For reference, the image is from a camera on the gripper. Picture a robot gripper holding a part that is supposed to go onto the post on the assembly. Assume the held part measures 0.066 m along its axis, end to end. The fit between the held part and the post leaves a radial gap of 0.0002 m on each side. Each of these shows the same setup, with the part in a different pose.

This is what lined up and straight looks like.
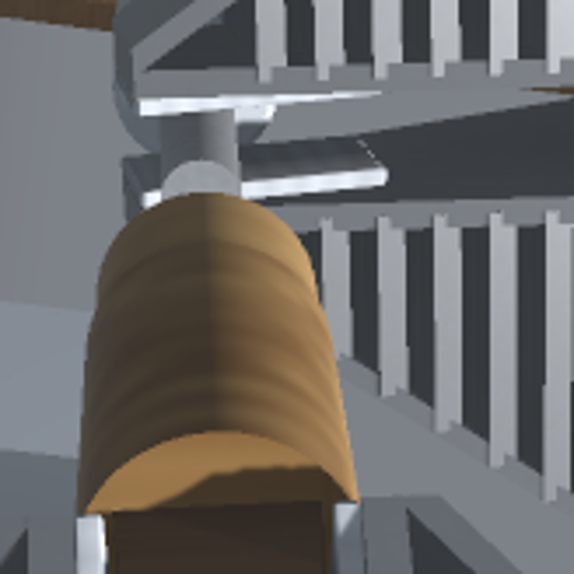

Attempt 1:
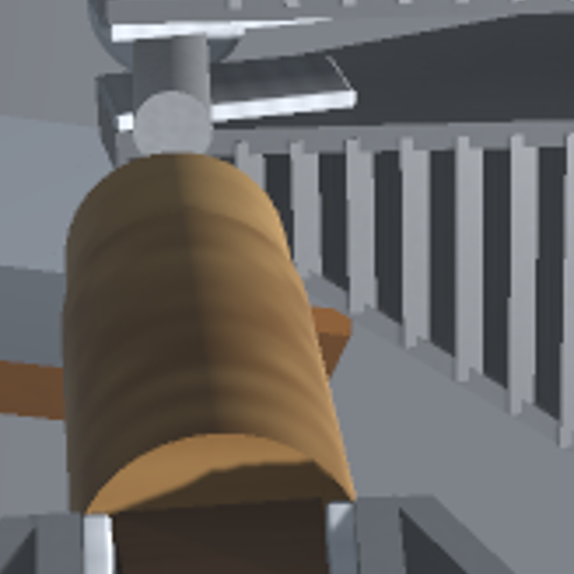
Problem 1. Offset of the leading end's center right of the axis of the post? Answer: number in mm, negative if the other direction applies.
0.0
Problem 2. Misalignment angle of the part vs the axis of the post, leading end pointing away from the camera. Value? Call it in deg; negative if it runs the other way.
0
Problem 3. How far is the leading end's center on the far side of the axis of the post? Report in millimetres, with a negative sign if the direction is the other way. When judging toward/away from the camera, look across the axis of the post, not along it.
-1.4
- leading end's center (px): (175, 254)
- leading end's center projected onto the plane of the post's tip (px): (171, 110)
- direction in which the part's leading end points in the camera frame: [-0.11, -0.49, 0.86]

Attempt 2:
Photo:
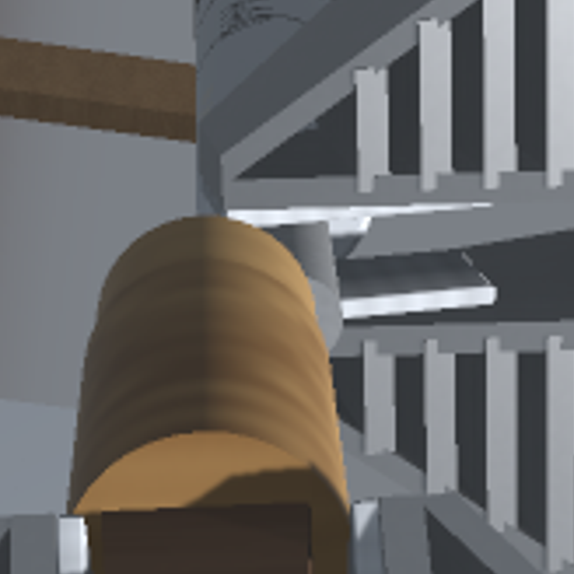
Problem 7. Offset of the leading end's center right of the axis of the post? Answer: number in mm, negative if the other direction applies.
-5.6
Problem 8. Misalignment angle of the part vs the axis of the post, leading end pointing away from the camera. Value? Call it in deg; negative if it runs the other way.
0
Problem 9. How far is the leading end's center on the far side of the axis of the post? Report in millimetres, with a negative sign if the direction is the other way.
-0.4
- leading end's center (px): (206, 319)
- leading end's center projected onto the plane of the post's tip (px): (206, 319)
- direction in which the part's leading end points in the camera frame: [-0.05, -0.40, 0.91]

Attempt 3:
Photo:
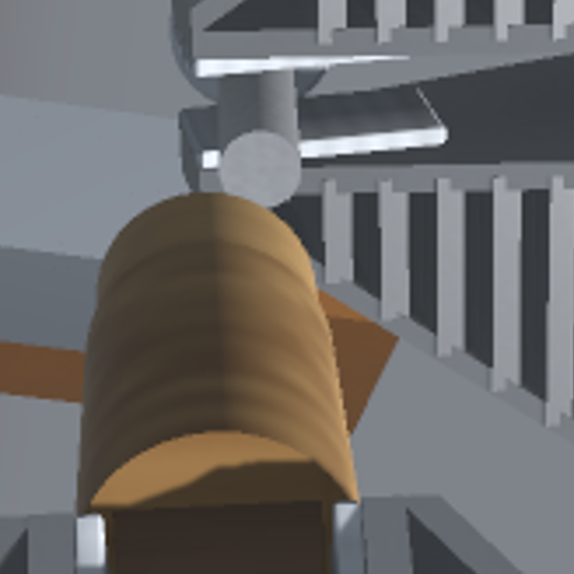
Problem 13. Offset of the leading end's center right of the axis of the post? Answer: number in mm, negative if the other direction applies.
-3.6
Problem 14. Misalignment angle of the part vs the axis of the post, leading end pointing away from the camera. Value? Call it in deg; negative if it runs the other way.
4
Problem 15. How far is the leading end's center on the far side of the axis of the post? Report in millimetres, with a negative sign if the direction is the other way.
0.9
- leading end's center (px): (206, 295)
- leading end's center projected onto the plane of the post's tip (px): (206, 183)
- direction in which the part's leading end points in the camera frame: [-0.06, -0.44, 0.90]

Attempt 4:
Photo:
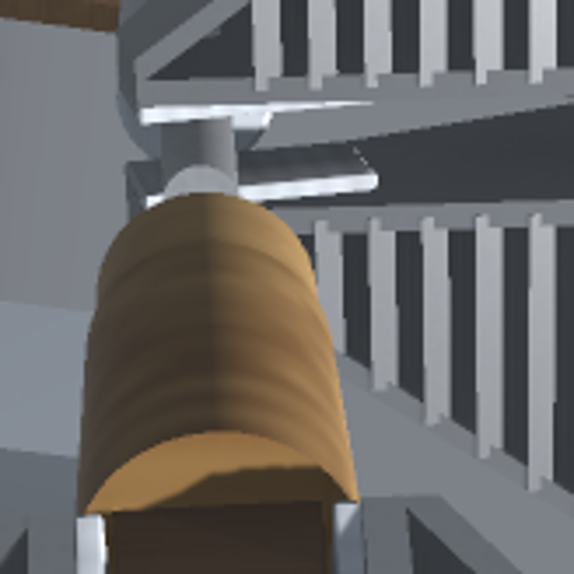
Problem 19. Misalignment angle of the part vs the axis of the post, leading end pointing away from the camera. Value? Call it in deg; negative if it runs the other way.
0
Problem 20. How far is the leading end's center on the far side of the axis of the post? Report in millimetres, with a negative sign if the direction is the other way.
-3.2
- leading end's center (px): (206, 295)
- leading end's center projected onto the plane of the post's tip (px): (199, 159)
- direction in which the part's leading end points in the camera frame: [-0.06, -0.44, 0.90]

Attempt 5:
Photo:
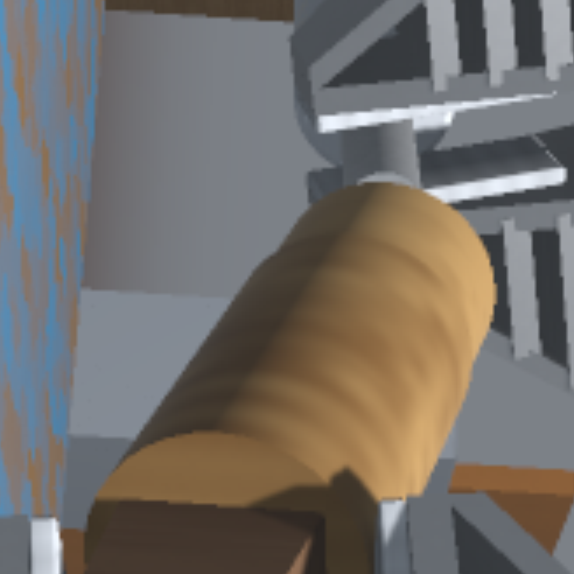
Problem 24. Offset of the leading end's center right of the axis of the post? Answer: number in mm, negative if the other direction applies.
-0.2
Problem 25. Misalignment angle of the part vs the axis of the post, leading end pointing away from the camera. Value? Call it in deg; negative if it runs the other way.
0
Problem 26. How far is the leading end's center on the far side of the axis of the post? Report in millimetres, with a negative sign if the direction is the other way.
-3.3
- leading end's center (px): (386, 286)
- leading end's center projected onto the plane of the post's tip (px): (377, 166)
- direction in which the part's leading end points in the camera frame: [0.22, -0.45, 0.87]
